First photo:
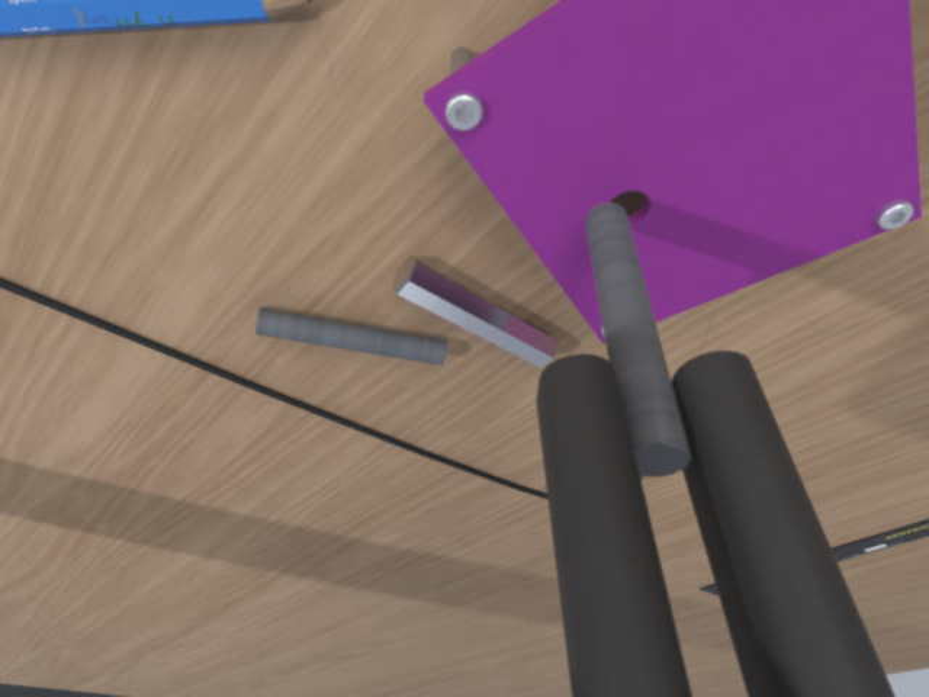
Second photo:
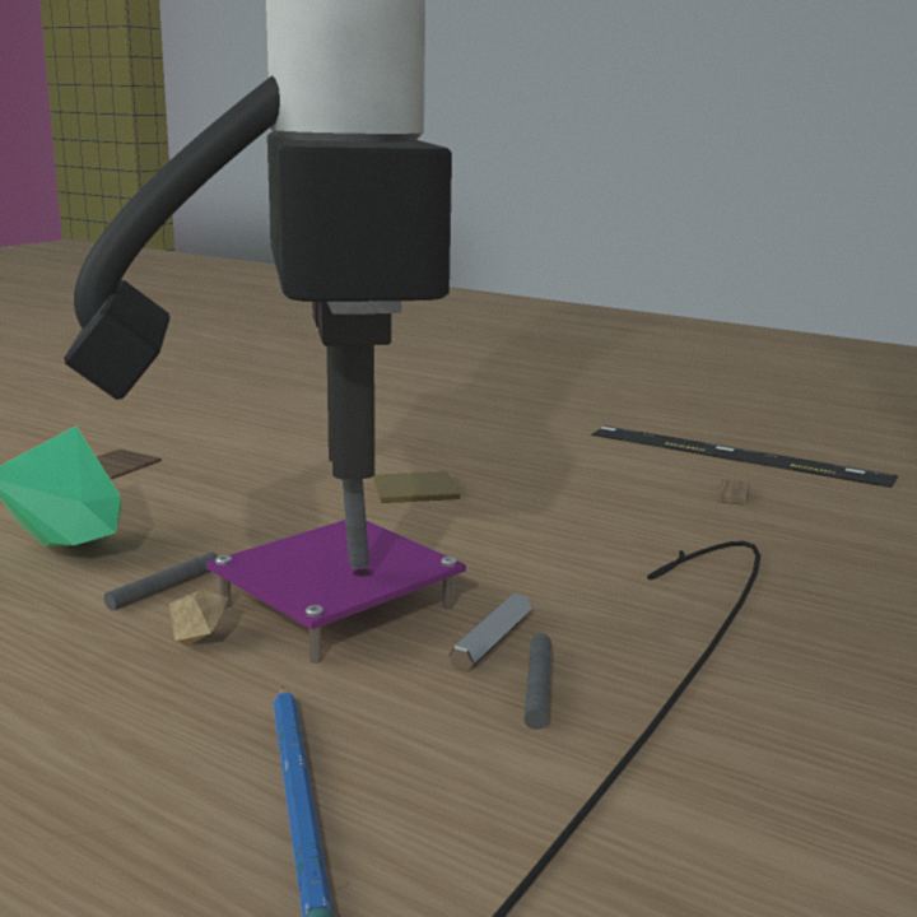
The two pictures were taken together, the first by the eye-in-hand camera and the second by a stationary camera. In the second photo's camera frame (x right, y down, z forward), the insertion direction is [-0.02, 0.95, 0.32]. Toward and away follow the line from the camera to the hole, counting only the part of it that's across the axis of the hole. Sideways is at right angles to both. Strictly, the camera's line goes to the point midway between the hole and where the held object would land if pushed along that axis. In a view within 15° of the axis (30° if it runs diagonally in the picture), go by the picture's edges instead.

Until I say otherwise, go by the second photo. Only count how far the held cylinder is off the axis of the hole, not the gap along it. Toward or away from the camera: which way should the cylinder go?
Away from the camera

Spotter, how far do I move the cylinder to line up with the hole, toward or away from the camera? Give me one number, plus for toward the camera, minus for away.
-7.0 mm

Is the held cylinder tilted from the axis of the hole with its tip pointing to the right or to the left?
Right

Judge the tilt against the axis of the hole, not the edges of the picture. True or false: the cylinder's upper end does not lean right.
true

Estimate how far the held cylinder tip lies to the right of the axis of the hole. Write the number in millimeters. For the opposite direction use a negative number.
-1.9

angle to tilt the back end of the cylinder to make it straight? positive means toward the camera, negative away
-4°

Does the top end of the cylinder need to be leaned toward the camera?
No

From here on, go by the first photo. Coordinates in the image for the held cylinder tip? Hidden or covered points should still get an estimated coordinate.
x=606, y=220

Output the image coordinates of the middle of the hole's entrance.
x=628, y=209

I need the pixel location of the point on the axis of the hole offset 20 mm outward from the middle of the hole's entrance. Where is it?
x=648, y=270

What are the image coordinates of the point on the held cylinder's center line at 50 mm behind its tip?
x=646, y=408

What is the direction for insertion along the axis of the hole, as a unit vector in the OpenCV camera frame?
[-0.02, -0.77, 0.64]

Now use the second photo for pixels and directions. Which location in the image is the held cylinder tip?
x=359, y=564

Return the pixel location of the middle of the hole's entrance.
x=364, y=572

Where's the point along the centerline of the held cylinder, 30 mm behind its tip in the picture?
x=354, y=500

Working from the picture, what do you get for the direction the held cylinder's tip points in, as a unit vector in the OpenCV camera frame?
[0.04, 0.92, 0.39]

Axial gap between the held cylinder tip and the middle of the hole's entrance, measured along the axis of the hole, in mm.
7.2 mm

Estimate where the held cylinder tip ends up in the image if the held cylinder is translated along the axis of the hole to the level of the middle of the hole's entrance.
x=359, y=579

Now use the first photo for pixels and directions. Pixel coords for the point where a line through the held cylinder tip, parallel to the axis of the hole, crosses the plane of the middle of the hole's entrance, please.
x=600, y=200
